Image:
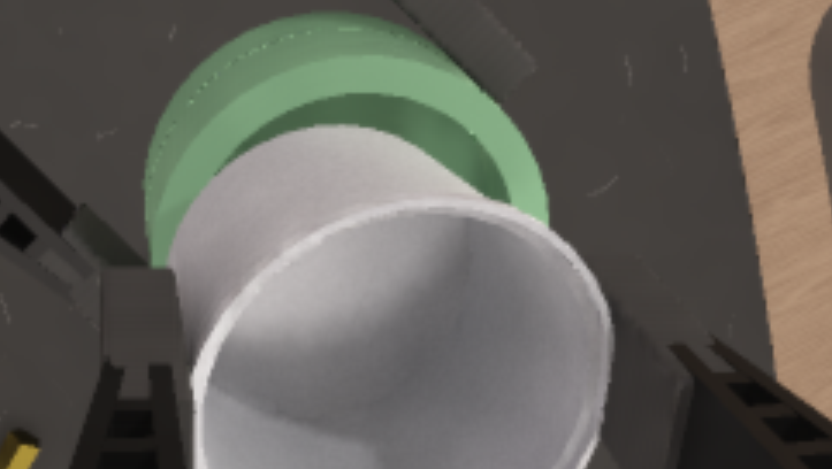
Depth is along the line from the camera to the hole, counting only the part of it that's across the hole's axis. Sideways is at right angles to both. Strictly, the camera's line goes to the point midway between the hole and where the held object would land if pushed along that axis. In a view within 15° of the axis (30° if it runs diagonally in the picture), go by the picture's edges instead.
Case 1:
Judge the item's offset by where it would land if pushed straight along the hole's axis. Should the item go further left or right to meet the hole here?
right
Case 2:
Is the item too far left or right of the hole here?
left
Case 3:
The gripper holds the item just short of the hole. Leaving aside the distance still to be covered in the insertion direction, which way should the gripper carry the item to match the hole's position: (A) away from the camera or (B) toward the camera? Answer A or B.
A
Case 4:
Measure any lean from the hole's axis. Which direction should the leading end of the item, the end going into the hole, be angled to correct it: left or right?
right
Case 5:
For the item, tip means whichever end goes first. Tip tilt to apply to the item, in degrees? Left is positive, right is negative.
-5°
